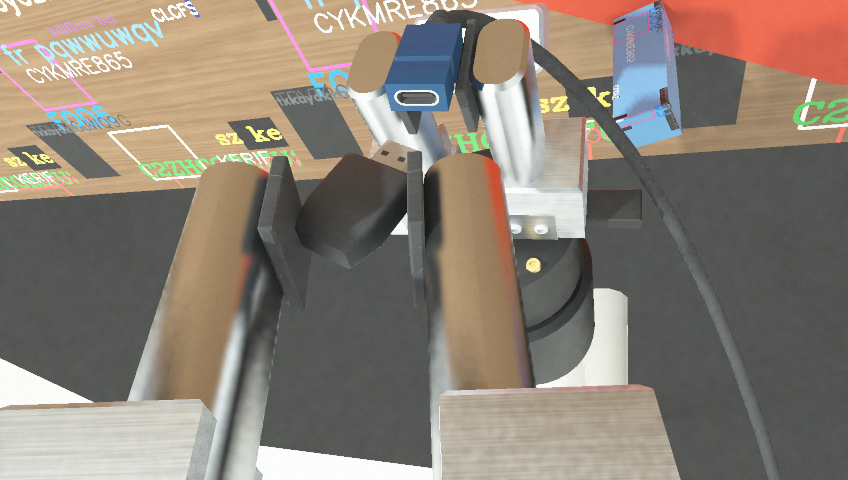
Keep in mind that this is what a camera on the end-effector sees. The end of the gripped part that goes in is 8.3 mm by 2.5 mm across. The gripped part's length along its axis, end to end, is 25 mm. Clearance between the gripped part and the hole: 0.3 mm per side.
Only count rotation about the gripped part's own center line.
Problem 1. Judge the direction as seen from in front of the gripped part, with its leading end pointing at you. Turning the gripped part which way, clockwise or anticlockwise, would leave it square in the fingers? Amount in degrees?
8° anticlockwise
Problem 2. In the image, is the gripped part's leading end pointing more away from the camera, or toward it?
away
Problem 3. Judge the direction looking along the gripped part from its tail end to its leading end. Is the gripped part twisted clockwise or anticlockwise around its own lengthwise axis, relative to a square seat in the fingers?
anticlockwise
